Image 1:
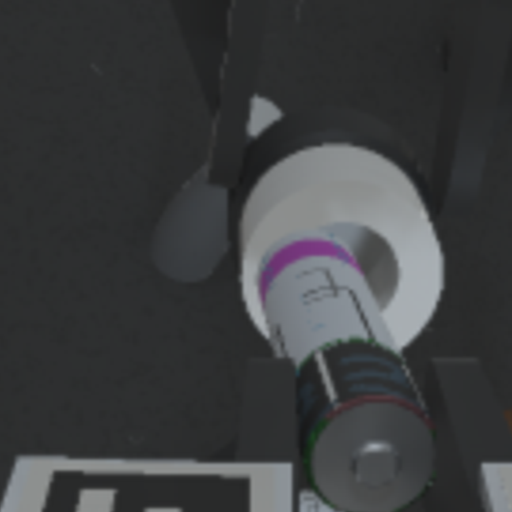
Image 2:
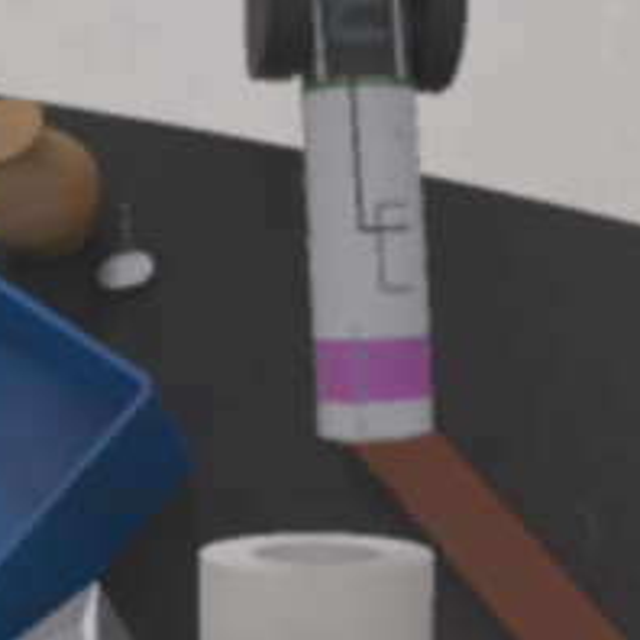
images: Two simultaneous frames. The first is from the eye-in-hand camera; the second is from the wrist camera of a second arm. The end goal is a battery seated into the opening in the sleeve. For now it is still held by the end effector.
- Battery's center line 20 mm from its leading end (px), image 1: (332, 347)
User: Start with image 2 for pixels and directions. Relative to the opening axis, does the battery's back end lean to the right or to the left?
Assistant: Left
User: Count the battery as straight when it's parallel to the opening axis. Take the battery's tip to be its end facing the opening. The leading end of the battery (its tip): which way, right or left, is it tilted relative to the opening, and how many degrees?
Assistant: Right, 3.0°
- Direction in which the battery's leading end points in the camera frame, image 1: [-0.08, -0.19, 0.98]
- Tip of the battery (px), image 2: (376, 434)
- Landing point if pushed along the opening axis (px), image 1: (301, 240)
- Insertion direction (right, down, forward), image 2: [0.00, 0.99, 0.11]
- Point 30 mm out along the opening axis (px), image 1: (366, 387)
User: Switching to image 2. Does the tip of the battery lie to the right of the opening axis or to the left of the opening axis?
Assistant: Right
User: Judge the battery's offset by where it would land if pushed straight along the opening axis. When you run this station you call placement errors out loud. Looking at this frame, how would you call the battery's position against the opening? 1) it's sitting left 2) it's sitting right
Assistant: 2
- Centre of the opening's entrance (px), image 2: (316, 552)
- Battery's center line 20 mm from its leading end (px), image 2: (365, 217)
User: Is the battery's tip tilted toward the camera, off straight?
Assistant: No.
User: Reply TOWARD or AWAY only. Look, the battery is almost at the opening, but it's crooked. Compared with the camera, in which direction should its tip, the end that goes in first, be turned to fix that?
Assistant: TOWARD
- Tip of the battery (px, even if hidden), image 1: (307, 277)
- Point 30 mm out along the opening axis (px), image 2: (318, 237)
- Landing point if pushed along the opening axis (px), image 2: (374, 558)
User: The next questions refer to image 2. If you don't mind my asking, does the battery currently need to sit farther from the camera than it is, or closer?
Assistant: farther
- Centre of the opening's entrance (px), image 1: (342, 276)
